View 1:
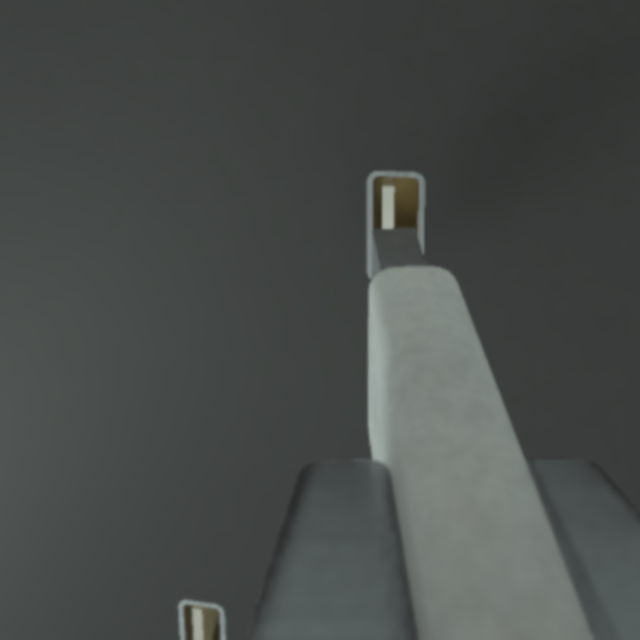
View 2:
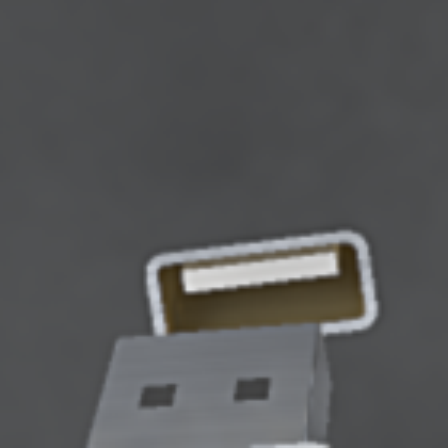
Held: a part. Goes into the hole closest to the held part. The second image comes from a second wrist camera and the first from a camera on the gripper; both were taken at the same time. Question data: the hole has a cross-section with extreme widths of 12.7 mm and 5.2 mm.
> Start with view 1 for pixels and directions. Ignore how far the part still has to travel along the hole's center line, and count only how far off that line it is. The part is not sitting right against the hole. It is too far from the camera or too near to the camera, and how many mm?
Too far from the camera, by 1.7 mm.

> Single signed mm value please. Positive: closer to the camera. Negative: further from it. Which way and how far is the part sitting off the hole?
-1.7

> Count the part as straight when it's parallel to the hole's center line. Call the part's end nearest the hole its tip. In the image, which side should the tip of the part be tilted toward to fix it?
Right

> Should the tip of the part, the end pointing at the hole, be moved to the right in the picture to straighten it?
Yes

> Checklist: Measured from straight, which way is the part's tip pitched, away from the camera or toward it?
The tip is pitched 4° toward the camera.

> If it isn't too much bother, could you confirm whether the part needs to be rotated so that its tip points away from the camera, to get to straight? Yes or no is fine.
Yes
